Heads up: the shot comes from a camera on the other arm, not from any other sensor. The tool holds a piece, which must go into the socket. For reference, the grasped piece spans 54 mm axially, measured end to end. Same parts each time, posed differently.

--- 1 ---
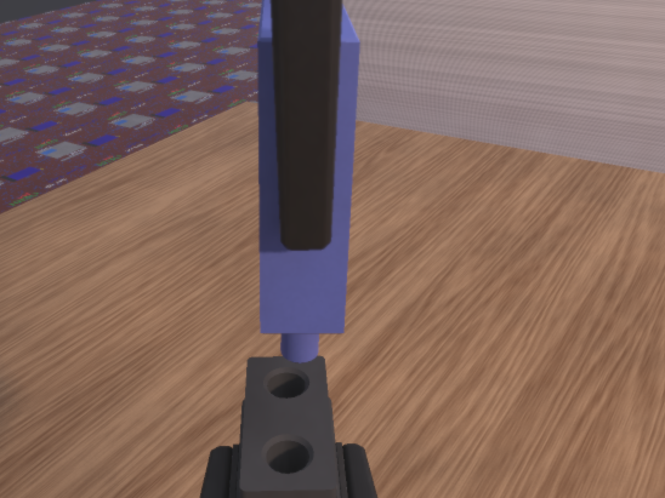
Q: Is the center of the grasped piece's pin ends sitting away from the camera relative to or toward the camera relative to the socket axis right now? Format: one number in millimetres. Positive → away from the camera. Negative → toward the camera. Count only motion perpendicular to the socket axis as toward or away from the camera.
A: 5.9
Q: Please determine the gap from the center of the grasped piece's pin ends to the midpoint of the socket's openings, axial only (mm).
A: 16.5 mm

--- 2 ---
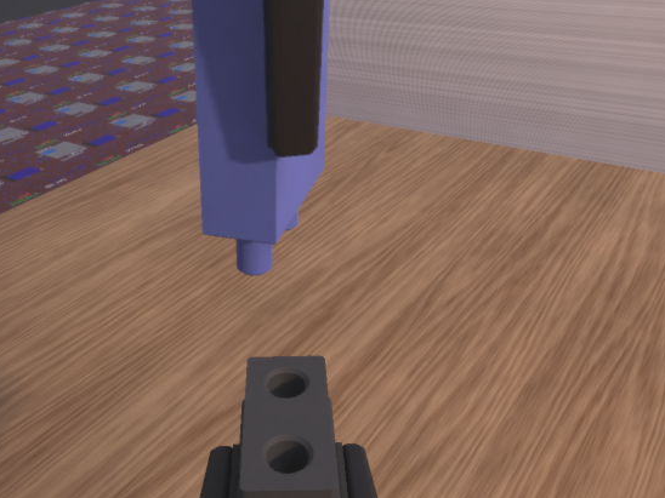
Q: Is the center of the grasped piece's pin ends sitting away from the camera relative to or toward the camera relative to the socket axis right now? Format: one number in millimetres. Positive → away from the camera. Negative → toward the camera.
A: 19.1
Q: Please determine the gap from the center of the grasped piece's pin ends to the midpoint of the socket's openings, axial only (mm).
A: 24.7 mm

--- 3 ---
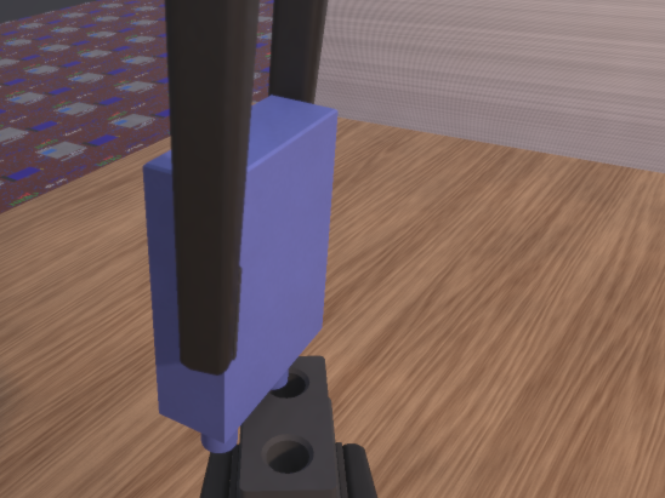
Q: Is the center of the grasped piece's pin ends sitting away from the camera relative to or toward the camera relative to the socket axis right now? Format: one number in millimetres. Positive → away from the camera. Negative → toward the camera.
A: 1.6
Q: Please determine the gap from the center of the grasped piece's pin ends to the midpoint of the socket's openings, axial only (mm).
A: 0.4 mm
